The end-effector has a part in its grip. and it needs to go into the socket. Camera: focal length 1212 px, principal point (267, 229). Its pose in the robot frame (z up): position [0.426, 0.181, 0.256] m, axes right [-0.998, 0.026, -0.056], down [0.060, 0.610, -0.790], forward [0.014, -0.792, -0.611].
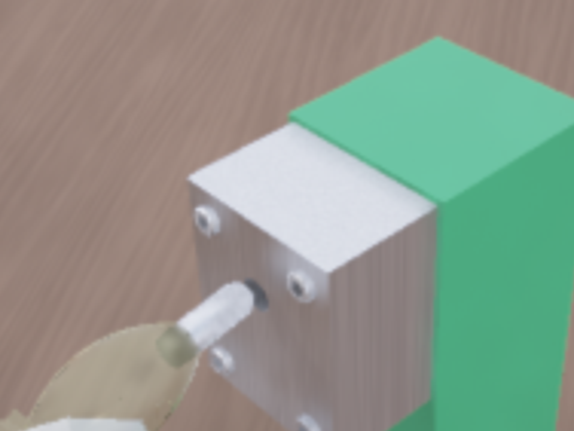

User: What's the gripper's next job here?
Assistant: Tilt the part's tail end 6° toward the top of the picture and 5° to the far side, pivoting on its tip. Shift the part 1.1 mm toward the bottom of the picture and 3.4 mm to the far side. Then guide it straight in.

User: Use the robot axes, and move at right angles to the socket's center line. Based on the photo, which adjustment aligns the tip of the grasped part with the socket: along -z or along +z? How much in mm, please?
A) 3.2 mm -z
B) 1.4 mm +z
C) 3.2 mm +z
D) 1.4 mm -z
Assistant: A

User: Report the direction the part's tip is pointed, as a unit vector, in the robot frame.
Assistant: [-0.68, -0.73, 0.00]

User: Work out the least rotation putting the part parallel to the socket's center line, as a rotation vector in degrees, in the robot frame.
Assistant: [0, 0, -8]

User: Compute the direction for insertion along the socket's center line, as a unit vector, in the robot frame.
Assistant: [-0.78, -0.63, 0.00]

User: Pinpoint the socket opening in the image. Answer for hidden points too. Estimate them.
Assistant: (256, 294)

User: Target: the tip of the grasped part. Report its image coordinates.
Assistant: (243, 294)

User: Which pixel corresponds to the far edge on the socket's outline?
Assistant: (248, 299)

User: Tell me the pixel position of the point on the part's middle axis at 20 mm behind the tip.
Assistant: (154, 363)

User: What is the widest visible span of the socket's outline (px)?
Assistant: 38

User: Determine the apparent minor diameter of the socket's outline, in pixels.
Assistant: 17

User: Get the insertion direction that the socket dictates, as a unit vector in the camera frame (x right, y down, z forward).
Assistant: [0.76, -0.43, 0.49]

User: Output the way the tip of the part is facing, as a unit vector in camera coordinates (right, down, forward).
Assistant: [0.66, -0.49, 0.57]

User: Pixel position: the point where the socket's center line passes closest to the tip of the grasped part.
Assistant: (239, 305)

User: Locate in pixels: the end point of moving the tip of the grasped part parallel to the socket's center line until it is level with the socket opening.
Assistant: (261, 284)

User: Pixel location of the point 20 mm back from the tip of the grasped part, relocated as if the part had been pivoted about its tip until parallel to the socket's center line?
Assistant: (142, 354)
